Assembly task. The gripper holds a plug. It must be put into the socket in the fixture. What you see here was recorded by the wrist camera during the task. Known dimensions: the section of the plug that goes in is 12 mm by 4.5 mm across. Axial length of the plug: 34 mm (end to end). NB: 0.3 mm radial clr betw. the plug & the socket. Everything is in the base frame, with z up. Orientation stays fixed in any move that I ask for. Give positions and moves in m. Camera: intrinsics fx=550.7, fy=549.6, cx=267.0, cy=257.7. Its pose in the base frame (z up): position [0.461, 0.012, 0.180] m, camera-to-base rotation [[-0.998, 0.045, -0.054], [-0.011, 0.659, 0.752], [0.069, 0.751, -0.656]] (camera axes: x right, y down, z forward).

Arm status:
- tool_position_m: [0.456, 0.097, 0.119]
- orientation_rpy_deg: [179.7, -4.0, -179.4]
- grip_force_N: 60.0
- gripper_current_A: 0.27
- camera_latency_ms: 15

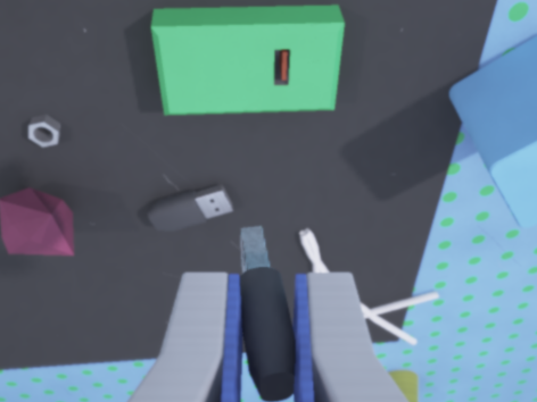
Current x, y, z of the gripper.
[0.456, 0.097, 0.119]
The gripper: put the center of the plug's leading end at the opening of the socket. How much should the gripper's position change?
[-0.014, 0.005, -0.080]
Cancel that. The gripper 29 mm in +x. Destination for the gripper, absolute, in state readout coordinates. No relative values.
[0.485, 0.097, 0.119]
